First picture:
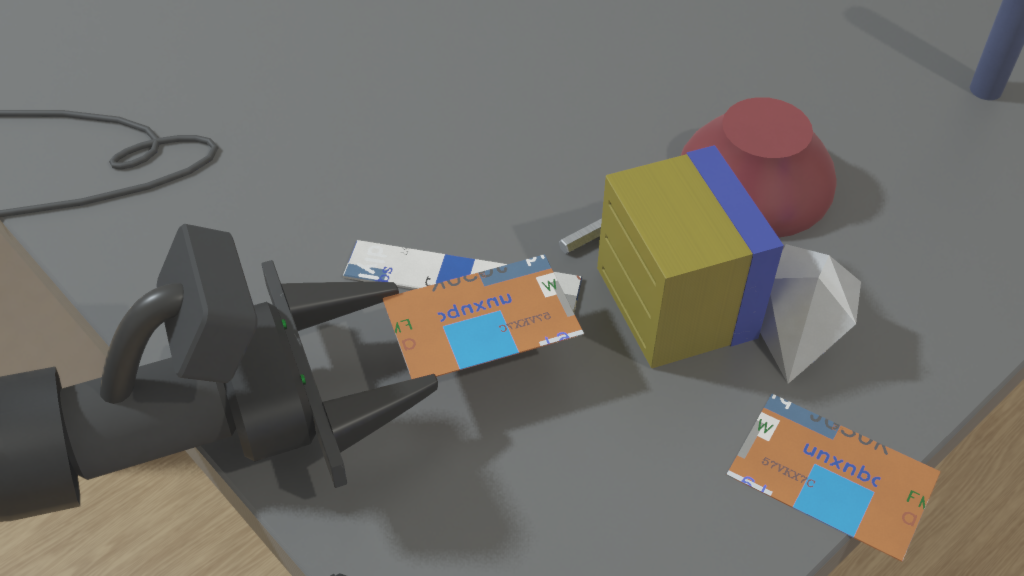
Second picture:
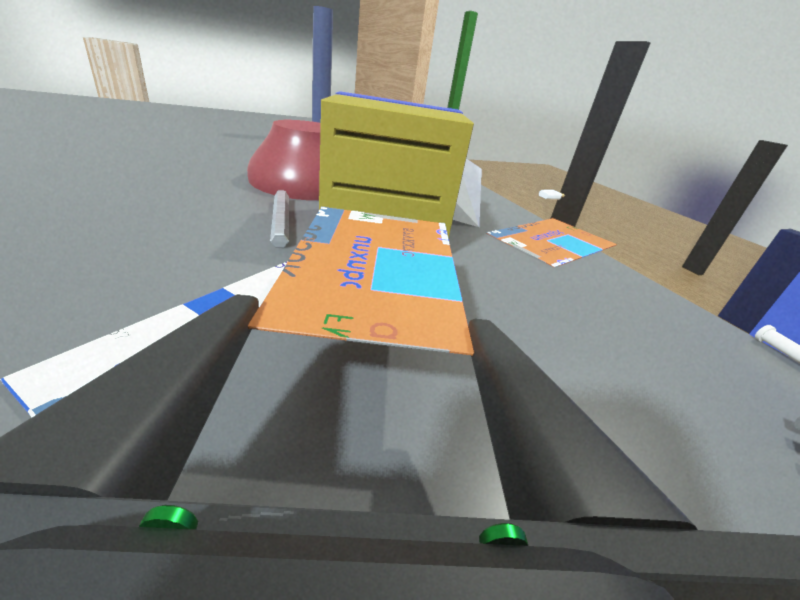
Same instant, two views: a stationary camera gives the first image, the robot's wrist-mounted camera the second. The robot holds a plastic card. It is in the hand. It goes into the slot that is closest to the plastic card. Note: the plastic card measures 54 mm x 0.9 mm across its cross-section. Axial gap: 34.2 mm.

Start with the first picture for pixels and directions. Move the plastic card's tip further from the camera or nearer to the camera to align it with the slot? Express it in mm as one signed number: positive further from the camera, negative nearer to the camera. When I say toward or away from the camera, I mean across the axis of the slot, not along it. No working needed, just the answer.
-0.5
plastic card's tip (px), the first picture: (563, 293)
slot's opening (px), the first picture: (627, 274)
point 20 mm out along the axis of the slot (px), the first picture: (590, 285)
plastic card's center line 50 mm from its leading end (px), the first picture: (468, 319)
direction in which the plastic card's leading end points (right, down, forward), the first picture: [0.94, -0.26, 0.21]
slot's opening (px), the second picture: (387, 192)
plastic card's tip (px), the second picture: (383, 216)
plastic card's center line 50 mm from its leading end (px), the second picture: (374, 270)
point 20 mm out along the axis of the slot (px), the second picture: (385, 204)
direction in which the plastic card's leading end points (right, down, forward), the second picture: [0.02, -0.53, 0.85]
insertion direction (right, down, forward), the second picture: [0.01, -0.53, 0.85]
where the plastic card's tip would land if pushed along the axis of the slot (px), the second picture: (386, 193)
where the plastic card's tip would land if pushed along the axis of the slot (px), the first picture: (627, 275)

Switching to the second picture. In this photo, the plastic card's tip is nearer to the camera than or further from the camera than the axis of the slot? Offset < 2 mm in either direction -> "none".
none
